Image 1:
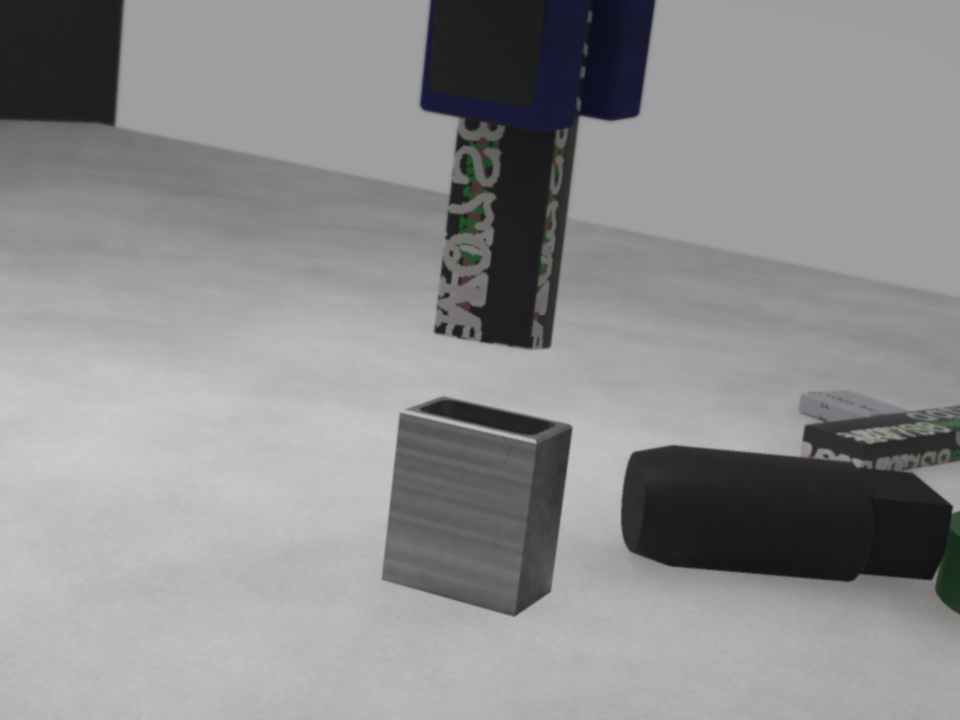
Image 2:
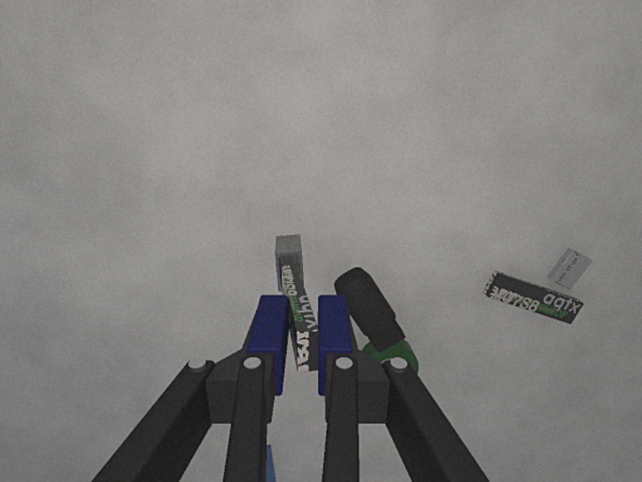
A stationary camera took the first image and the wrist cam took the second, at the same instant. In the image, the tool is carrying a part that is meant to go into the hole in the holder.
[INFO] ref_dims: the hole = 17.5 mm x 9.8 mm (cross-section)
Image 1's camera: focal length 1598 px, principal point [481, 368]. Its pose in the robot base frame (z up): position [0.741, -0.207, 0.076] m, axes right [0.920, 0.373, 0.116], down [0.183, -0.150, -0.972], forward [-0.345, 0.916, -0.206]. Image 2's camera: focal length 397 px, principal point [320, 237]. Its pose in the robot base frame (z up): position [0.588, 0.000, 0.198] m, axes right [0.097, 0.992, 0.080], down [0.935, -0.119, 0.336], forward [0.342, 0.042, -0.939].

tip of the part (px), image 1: [491, 341]
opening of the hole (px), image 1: [487, 416]
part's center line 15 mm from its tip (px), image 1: [505, 231]
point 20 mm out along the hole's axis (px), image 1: [504, 273]
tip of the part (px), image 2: [289, 280]
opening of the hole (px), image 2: [289, 272]
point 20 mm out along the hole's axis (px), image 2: [290, 291]
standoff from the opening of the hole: 10.5 mm
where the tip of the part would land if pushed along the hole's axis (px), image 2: [289, 271]
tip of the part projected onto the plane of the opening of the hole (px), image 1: [483, 416]

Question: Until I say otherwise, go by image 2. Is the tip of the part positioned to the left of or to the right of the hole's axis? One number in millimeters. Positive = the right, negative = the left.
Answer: -0.2

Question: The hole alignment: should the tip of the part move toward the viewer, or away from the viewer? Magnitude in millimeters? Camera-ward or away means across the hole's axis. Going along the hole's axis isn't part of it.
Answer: 0.6 mm away

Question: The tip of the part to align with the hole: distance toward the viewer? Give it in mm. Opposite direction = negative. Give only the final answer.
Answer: -0.6

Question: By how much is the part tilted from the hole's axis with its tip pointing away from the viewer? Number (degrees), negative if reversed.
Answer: 3

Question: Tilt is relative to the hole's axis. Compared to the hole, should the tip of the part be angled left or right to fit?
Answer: Right.

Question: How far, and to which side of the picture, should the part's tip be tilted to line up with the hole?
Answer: 5° to the right

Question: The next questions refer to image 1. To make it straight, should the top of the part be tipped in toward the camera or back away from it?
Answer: It should be tipped 6 degrees in toward the camera.

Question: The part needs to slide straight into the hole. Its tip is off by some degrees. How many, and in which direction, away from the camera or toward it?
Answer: 6 degrees, toward the camera.
